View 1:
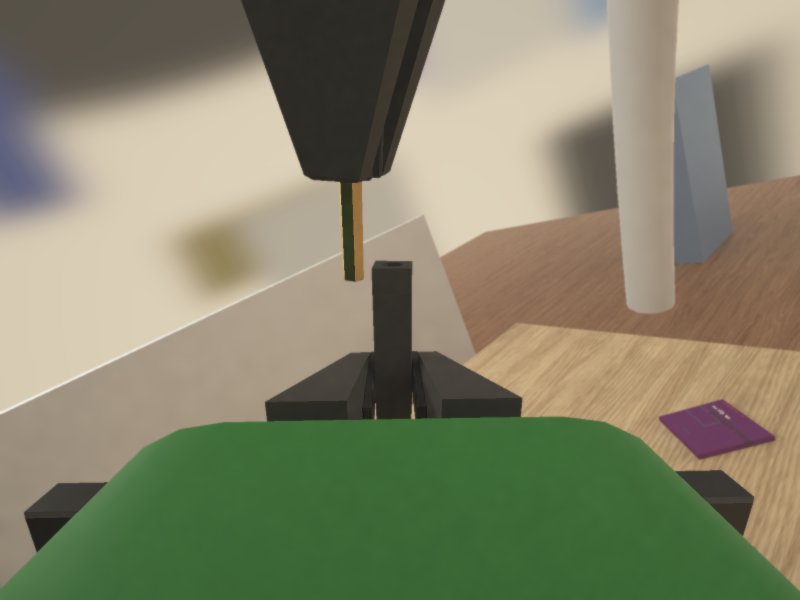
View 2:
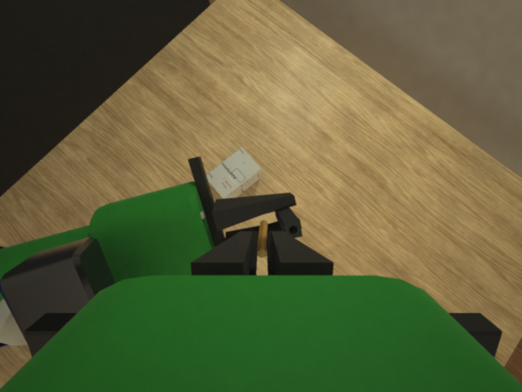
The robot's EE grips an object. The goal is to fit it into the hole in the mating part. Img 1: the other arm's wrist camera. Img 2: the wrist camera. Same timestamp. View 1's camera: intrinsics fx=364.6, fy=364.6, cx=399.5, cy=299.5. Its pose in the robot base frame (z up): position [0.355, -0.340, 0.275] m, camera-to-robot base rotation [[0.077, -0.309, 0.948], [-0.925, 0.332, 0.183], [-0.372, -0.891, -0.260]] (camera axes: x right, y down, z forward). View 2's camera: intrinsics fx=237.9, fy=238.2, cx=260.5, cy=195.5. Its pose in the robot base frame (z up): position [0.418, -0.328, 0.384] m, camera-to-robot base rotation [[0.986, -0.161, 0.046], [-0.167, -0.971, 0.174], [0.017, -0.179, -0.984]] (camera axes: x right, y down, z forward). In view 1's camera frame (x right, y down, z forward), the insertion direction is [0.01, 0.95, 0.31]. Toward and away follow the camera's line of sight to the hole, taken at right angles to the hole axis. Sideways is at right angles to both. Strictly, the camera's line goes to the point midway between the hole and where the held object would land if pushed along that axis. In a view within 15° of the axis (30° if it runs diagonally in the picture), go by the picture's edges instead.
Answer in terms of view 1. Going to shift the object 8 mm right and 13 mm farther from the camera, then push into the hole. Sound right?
No. Tilt the object's rear end 7.4° farther from the camera, pivoting on its tip. Twist it 11.8° counterclockwise, as seen from its rear end. Then make that move, and push it straight in.

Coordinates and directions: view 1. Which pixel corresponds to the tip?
[353, 278]

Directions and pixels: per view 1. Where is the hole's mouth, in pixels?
[392, 264]

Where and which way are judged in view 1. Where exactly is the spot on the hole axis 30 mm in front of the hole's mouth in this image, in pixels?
[390, 121]

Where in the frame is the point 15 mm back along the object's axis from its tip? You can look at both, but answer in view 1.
[350, 199]

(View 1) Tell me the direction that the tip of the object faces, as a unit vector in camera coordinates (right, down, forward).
[-0.02, 0.90, 0.43]

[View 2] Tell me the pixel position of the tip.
[263, 223]

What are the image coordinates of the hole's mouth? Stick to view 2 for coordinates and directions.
[293, 229]

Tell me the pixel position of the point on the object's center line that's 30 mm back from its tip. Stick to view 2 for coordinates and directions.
[261, 251]

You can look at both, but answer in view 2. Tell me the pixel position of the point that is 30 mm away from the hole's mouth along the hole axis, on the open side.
[309, 255]

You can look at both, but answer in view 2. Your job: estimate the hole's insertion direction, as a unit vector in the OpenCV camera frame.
[-0.08, -0.19, 0.98]

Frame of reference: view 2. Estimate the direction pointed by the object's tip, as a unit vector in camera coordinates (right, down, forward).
[0.04, -0.24, 0.97]

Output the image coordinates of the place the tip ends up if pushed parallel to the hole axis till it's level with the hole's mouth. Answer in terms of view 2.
[263, 223]

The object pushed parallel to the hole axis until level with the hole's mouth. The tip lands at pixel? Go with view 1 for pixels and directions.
[353, 280]

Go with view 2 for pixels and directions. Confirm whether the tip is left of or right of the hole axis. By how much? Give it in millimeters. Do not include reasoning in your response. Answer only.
Left, 12 mm

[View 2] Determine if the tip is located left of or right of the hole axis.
Left
